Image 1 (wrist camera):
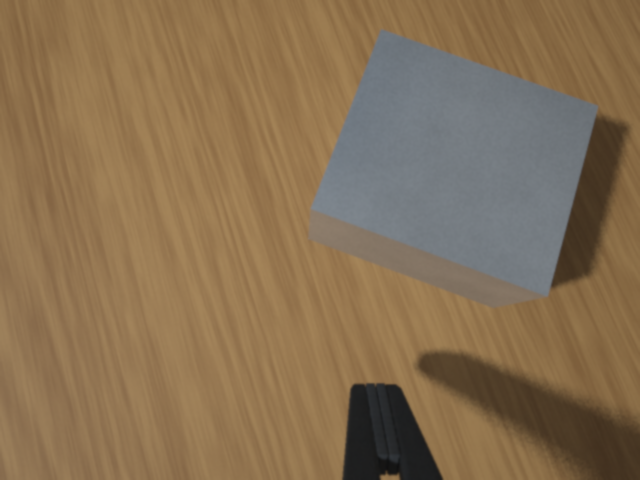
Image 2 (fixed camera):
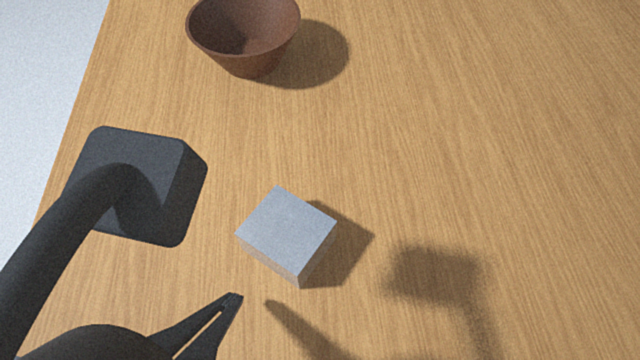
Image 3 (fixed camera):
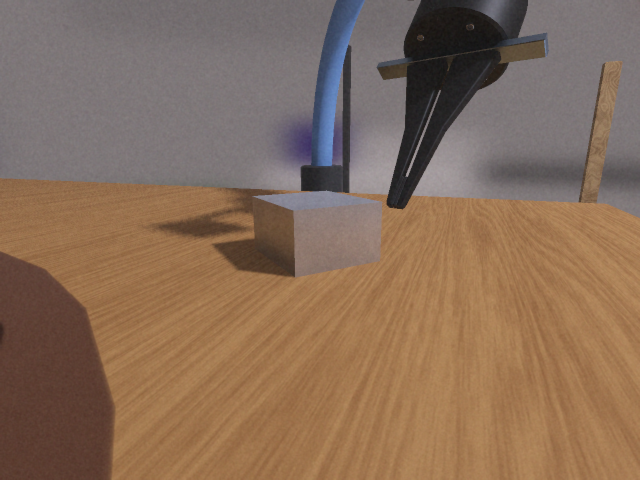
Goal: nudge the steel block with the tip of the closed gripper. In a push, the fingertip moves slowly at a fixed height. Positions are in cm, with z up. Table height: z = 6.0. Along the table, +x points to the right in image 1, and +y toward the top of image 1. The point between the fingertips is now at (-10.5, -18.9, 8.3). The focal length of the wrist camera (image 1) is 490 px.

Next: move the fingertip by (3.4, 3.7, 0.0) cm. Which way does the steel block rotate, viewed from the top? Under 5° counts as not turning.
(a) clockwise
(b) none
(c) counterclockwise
c
